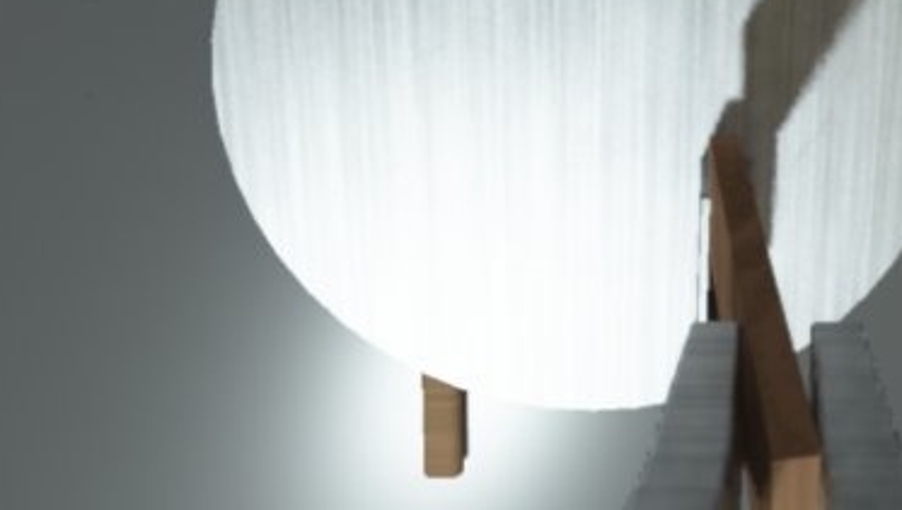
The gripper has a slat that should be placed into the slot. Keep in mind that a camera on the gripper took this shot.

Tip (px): [723, 198]
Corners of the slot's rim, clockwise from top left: [709, 206], [744, 206], [739, 335], [705, 335]
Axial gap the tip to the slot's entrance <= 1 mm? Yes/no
Yes
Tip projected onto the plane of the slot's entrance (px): [723, 196]
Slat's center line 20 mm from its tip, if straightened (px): [724, 292]
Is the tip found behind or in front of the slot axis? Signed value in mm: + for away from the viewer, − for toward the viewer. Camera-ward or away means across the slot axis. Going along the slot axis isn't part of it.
-11
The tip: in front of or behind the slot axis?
In front
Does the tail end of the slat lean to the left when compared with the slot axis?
No
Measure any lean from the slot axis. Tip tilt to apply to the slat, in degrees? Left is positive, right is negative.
-6°
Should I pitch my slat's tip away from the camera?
Yes.
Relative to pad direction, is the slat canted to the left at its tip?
Yes
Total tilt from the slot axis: 6°
